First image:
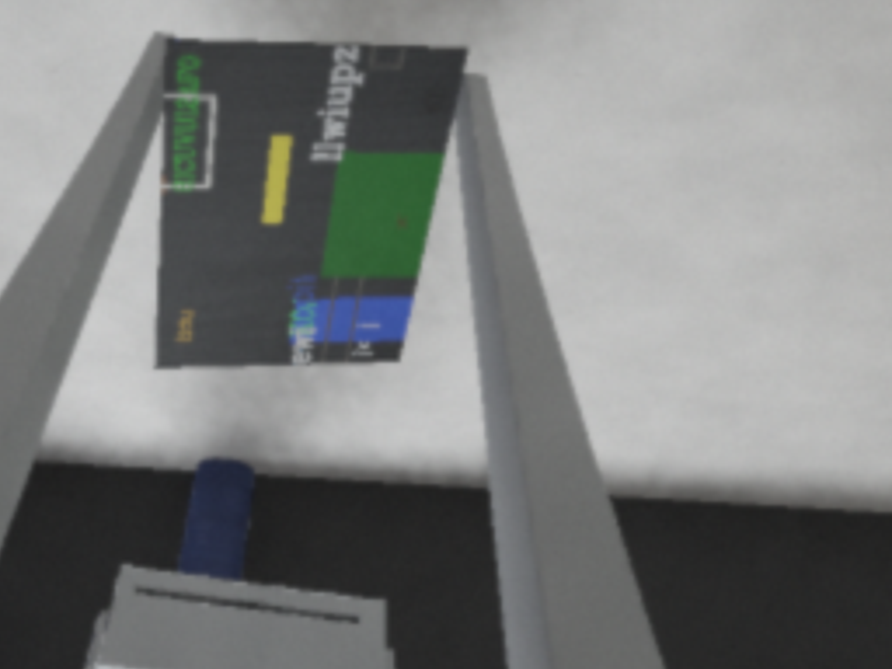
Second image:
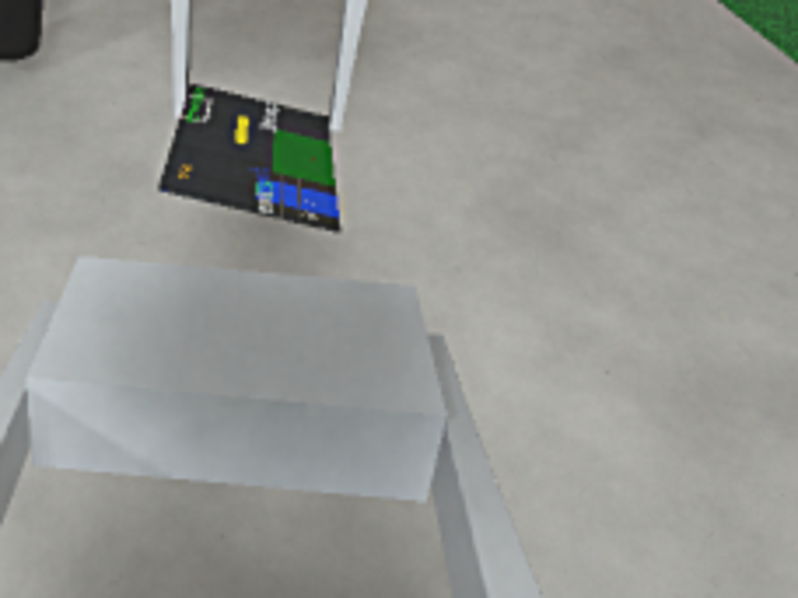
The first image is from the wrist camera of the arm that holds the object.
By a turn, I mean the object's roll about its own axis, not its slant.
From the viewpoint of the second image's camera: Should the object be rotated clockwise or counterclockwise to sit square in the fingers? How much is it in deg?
Counterclockwise, 10 degrees
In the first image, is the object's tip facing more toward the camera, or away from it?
Away
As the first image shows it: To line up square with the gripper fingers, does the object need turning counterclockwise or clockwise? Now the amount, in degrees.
Clockwise, 10 degrees
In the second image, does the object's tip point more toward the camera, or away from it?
Toward
